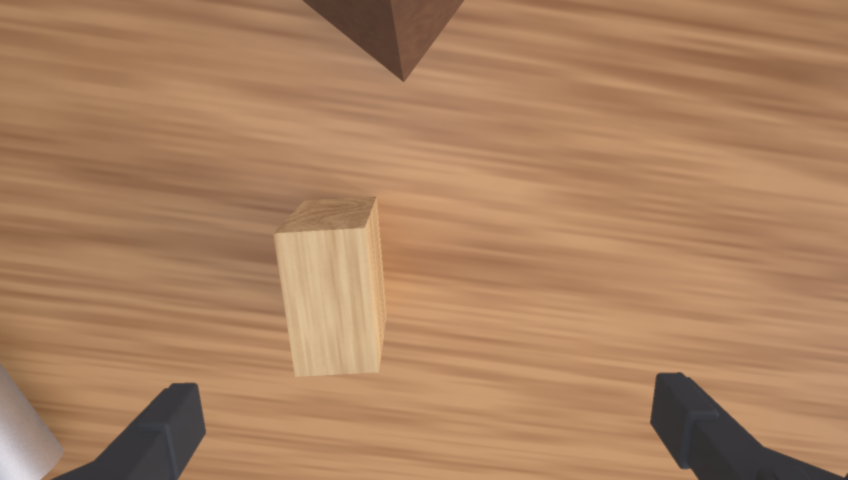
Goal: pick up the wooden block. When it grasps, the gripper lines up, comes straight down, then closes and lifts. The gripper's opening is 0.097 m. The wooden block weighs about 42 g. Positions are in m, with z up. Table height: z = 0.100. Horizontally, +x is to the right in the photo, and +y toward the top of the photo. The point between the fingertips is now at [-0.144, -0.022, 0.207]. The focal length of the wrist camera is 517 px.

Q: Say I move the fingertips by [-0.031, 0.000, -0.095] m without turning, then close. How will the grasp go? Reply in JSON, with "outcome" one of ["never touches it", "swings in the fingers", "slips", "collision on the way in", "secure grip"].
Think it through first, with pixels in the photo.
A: Open fingertips: [221, 260] and [469, 255]
Their height above the table: 0.012 m
Way in: clear.
The fingers overlap it by 0.034 m from their tips.
Width at the pads: 0.028 m
Once gripped, the pads press on it head-on.
Weight: about 42 g
Center of mass: [338, 280], 0.005 m horizontally from the middle of where it's gripped
The pads can hold that.
Answer: {"outcome": "secure grip"}
